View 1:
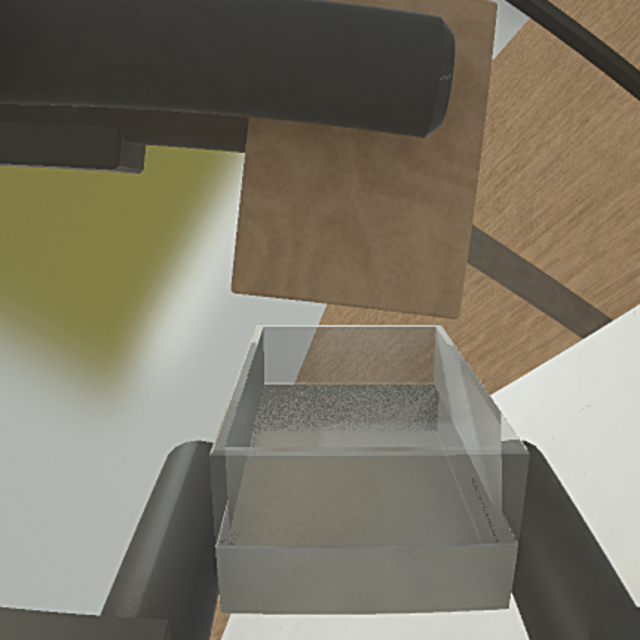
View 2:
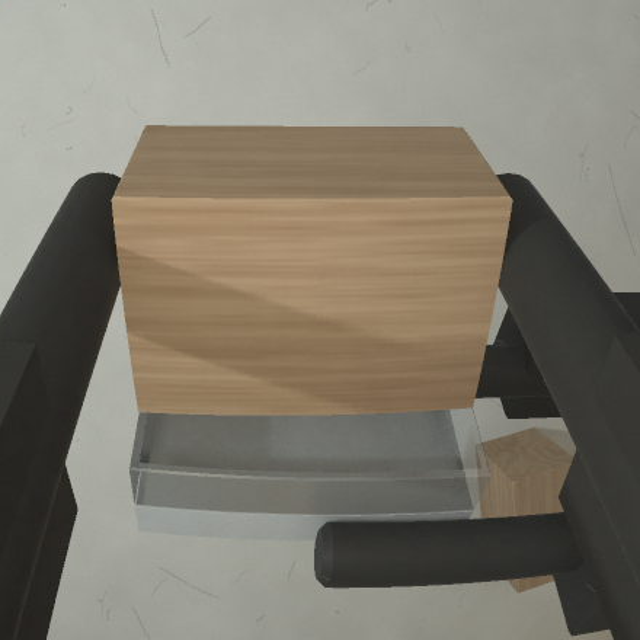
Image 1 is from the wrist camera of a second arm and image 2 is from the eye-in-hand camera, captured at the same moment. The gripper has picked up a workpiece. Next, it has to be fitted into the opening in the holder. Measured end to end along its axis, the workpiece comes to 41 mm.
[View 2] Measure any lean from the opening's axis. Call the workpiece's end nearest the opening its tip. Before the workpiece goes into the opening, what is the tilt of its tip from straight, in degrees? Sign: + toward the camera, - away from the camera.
+6°
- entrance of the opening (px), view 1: [358, 371]
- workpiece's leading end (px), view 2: [304, 363]
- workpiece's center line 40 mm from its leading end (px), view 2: [310, 163]
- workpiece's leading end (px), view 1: [338, 281]
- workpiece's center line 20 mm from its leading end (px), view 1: [353, 158]

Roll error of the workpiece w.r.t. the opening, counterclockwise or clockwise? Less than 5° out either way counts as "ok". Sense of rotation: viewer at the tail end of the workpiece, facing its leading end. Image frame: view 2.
ok
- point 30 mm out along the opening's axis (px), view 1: [360, 185]
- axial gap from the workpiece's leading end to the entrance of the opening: 14.3 mm

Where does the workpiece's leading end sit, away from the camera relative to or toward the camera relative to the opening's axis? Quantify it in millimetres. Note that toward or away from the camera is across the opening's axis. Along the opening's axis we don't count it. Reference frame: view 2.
toward, 3.5 mm

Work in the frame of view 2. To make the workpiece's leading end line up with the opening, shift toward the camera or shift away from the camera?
away

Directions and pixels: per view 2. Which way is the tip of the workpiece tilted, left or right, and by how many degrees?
Right, 4 degrees

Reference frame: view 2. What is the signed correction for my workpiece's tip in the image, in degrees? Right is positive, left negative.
-4°
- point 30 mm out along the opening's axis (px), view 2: [327, 288]
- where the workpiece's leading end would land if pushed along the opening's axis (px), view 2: [297, 411]
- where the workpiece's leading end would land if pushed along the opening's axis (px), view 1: [338, 366]
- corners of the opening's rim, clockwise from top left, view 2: [161, 330], [447, 340], [481, 468], [139, 462]
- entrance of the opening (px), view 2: [310, 400]
